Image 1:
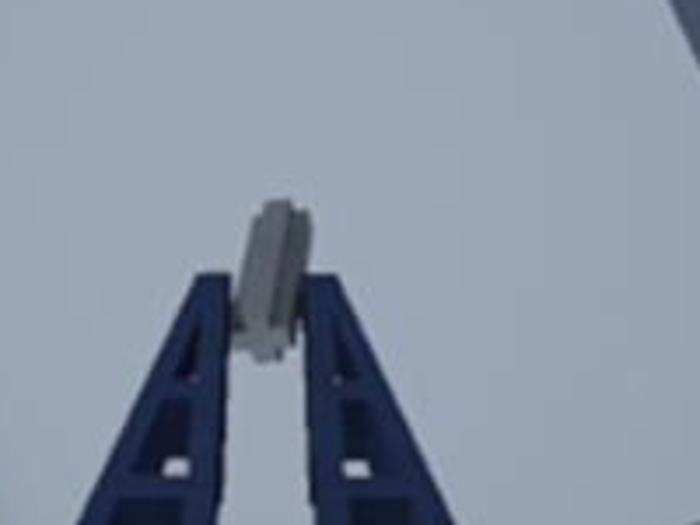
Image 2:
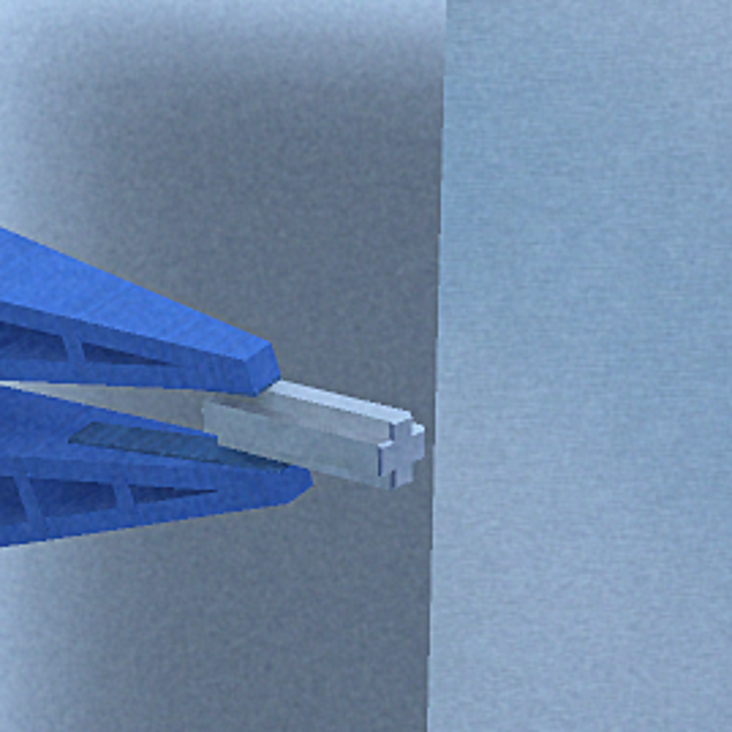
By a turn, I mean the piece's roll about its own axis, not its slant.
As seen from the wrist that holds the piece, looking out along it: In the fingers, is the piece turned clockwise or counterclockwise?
Counterclockwise
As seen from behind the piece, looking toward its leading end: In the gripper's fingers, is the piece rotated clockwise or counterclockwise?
Counterclockwise
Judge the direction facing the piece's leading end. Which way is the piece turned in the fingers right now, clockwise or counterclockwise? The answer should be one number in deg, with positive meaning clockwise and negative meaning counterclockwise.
13
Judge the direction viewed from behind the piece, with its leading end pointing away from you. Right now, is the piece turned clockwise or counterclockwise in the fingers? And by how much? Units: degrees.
13° counterclockwise
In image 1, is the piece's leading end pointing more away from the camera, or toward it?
Away
